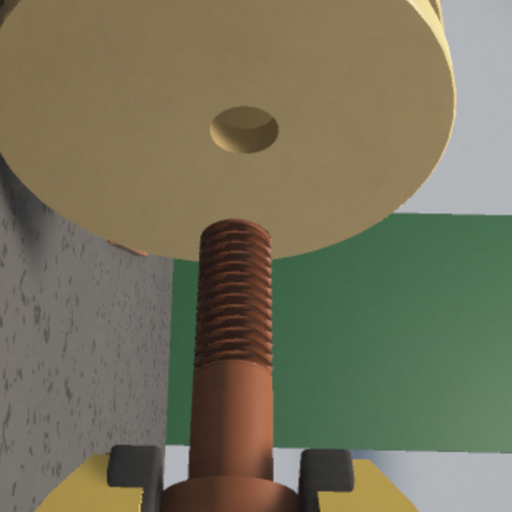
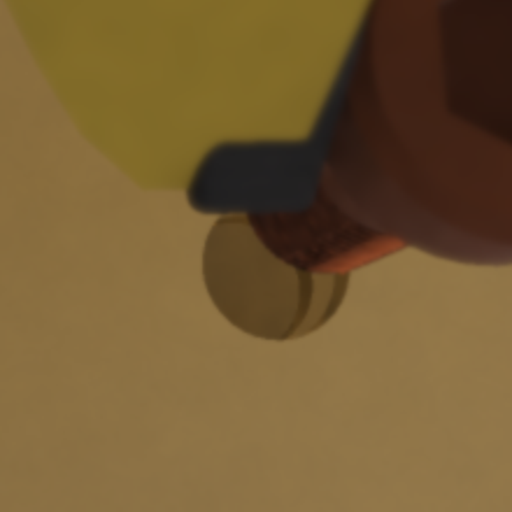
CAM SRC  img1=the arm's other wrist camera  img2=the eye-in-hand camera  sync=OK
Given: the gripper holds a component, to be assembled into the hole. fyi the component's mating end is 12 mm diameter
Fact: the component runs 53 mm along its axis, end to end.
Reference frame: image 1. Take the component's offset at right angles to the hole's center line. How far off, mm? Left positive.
1.2 mm

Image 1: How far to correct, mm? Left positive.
-1.2 mm

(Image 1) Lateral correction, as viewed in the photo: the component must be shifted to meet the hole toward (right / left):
Right

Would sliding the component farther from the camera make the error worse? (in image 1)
No
